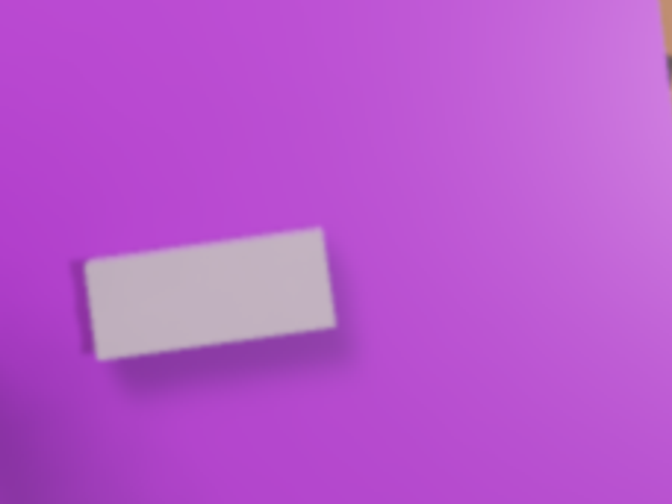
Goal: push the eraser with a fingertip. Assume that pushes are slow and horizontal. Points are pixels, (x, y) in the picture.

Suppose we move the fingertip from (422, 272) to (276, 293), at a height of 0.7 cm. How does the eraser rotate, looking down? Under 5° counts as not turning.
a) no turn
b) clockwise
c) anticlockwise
a
